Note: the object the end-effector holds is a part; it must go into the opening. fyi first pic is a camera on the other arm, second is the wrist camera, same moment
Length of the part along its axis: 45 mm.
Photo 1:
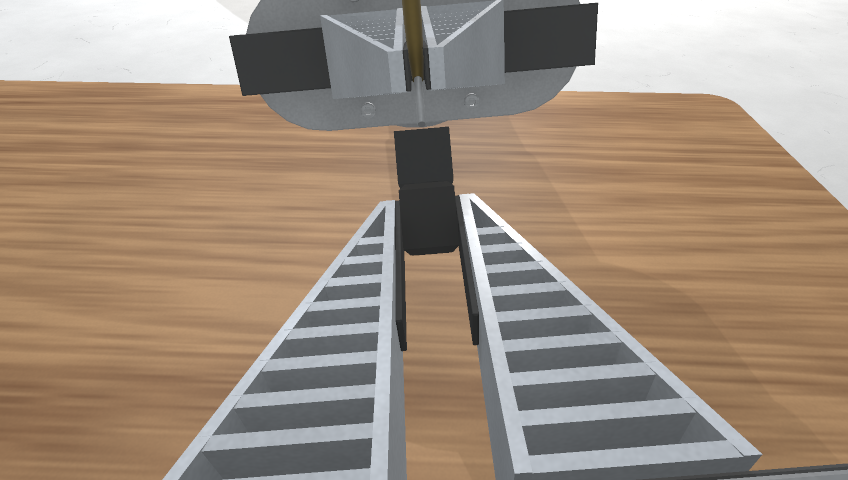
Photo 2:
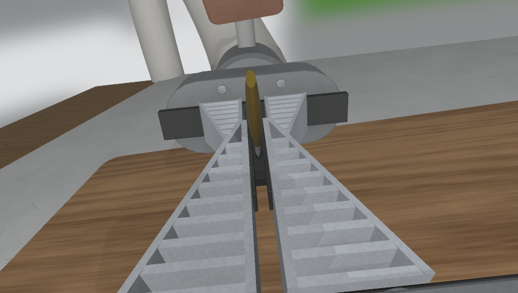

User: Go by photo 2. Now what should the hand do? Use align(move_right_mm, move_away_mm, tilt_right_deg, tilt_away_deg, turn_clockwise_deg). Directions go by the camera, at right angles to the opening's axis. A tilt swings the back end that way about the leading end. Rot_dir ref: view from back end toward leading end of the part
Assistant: align(0.2, 0.0, 0, 0, 0)
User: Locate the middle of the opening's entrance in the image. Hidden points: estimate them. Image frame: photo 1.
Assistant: [422, 137]
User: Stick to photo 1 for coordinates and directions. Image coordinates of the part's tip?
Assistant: [421, 124]
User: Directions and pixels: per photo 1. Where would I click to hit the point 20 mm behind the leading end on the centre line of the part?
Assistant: [413, 29]
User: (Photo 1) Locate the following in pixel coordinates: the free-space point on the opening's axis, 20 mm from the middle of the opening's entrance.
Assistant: [414, 41]
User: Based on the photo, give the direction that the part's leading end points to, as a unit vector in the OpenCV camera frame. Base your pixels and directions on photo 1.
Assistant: [0.08, 1.00, -0.04]
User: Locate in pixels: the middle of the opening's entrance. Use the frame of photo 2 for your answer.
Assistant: [258, 153]
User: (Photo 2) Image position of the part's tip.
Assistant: [257, 150]
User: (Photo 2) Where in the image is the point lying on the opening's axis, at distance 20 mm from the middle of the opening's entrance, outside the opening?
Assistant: [256, 130]
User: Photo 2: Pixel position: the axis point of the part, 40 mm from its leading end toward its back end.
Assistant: [251, 90]
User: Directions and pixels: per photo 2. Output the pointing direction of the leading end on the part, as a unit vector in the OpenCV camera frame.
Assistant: [0.03, 0.36, 0.93]
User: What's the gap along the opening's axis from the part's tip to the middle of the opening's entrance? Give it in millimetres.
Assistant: 2.7 mm
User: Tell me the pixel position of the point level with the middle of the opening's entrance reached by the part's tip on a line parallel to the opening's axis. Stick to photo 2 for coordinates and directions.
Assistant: [257, 153]
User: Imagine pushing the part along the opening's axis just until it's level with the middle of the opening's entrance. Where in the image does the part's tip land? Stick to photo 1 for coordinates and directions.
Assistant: [422, 137]
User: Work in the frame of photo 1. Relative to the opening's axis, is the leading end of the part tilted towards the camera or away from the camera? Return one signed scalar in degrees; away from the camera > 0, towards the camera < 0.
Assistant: 0
